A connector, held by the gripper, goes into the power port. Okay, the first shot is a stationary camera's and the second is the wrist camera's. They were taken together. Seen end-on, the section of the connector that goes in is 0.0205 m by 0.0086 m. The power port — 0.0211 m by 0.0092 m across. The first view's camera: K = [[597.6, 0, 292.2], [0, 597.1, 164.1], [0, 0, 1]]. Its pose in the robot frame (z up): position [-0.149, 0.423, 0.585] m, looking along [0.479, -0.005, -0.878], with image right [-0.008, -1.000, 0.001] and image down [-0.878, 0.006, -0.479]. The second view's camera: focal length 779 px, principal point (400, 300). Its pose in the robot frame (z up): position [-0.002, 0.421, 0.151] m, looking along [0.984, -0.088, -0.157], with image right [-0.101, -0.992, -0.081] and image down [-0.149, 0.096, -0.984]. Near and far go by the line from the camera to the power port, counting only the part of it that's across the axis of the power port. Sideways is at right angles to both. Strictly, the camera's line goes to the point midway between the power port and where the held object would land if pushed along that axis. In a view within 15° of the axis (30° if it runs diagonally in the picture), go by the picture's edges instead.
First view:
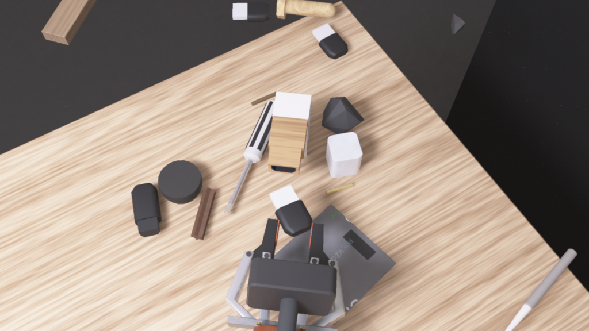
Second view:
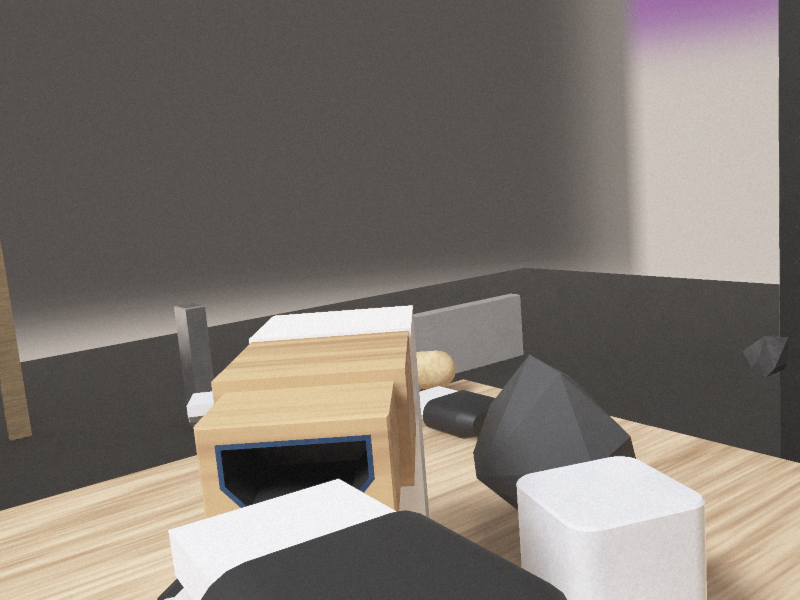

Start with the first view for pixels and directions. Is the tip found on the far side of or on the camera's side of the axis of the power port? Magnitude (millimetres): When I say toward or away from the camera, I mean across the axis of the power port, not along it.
Camera's side, 2 mm
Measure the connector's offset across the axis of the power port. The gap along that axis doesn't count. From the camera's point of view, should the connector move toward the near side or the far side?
Toward the far side.
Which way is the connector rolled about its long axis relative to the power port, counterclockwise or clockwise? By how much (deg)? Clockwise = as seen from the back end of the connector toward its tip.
Counterclockwise, 1 degree
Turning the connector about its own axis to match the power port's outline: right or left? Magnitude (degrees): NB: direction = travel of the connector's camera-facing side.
Right, 1 degree
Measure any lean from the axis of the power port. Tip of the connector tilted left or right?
Left
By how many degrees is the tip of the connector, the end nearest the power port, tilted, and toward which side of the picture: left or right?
32° to the left
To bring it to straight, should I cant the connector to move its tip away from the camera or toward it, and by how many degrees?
Tip toward the camera, 6°
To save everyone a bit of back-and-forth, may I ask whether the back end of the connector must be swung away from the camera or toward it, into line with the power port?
Away
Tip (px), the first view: (280, 191)
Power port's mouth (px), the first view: (283, 169)
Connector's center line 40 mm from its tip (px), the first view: (299, 228)
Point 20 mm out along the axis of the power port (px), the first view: (280, 188)
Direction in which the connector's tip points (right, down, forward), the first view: [-0.43, -0.77, 0.47]
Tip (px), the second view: (262, 538)
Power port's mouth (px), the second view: (296, 475)
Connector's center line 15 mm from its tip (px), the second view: (316, 586)
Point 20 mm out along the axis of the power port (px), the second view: (269, 539)
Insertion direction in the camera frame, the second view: [0.03, -0.16, 0.99]
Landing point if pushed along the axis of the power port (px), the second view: (295, 464)
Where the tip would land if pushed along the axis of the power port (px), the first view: (283, 168)
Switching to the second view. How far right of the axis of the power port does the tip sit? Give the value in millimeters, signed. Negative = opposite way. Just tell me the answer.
-1
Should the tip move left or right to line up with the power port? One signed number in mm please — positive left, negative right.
-1
